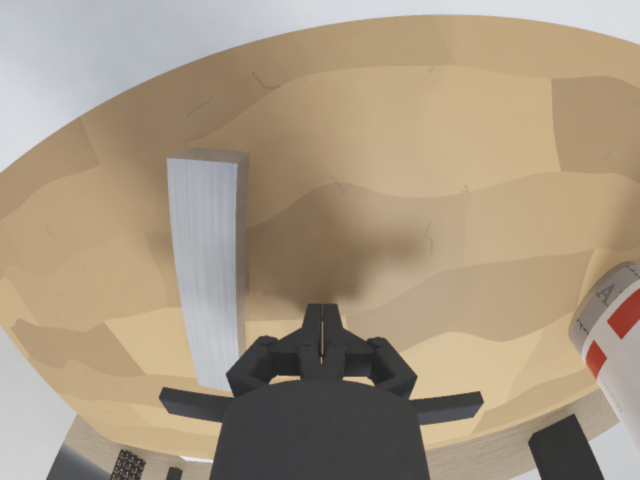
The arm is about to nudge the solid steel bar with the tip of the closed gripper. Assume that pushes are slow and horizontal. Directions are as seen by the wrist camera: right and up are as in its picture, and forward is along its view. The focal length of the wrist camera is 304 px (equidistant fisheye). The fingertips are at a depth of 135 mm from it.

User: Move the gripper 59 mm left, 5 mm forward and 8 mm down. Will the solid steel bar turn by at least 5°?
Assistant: Yes
